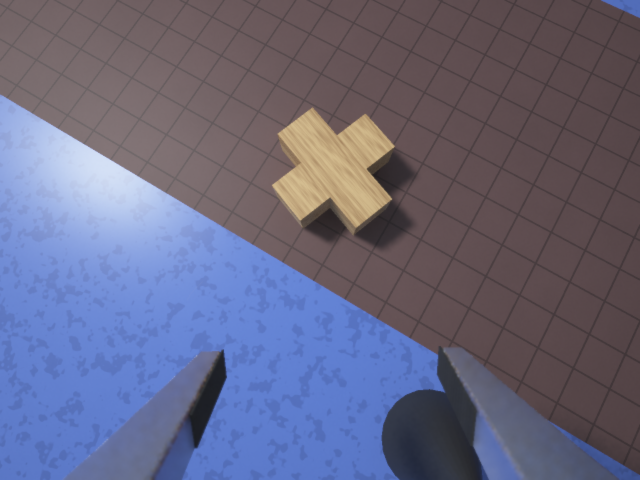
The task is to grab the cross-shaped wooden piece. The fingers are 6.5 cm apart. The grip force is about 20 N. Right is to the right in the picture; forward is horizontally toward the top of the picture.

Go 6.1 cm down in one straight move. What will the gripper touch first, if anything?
Nothing
